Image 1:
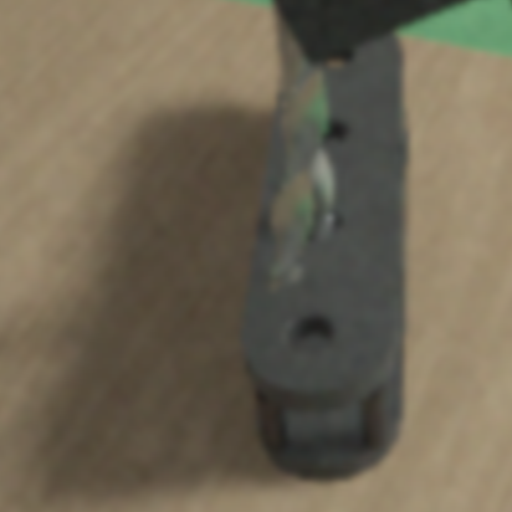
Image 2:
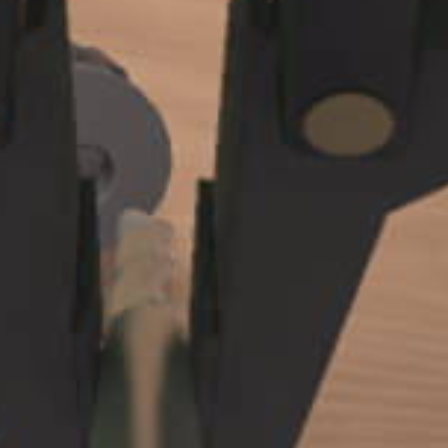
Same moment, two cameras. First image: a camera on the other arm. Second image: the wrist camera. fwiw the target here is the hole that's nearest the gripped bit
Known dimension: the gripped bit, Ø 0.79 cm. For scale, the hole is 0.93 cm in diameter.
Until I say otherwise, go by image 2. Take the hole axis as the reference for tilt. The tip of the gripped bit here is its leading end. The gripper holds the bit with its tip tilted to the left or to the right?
The tip is tilted to the right.
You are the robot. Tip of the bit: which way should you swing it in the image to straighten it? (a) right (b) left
b
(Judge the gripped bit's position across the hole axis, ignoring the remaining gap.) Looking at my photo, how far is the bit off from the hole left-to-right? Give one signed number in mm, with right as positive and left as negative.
+4 mm
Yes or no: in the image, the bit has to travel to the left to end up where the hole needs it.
Yes
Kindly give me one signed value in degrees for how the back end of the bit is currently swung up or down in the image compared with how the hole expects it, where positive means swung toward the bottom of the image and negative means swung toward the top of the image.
-8.3°
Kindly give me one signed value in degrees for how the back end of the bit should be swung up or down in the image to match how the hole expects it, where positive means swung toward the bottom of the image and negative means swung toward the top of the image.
+8.3°
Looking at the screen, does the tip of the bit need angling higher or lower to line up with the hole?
Higher
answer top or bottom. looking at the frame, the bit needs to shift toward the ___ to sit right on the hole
top
